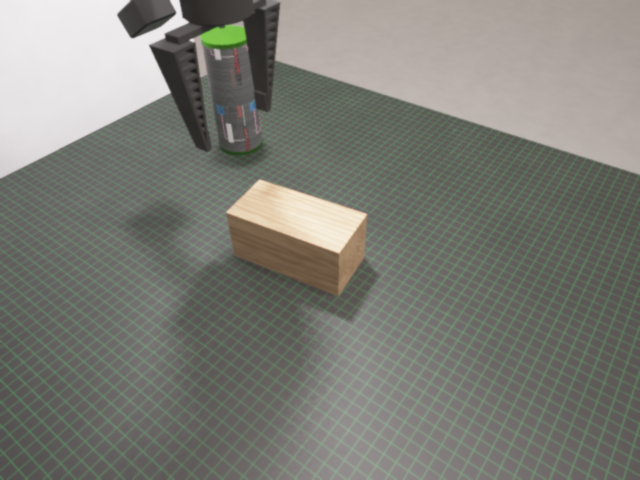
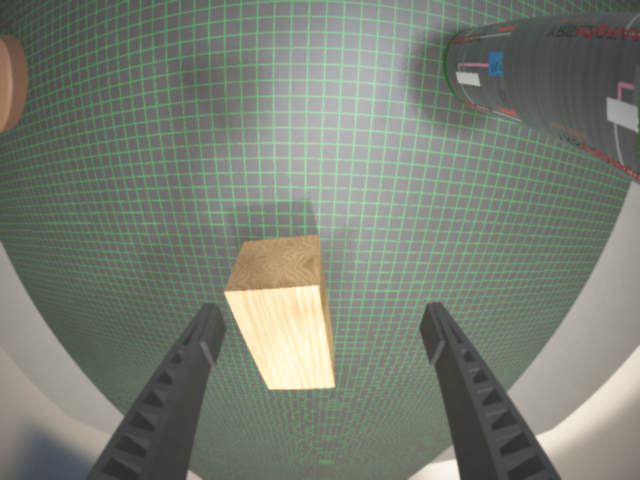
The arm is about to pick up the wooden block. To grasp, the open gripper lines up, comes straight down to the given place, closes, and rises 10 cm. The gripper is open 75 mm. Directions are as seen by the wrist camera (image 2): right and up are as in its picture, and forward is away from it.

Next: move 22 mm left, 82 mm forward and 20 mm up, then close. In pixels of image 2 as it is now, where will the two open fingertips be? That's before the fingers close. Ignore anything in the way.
[231, 254] and [346, 253]

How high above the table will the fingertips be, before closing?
21 mm

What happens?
It's held firmly, and lifts cleanly.

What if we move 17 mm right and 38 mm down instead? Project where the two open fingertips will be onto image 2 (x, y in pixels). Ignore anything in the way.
[270, 406] and [450, 397]

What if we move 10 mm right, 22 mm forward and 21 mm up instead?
[258, 257] and [427, 256]

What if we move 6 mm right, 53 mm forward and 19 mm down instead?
[265, 325] and [398, 323]

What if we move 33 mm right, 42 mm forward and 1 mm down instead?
[313, 299] and [453, 294]
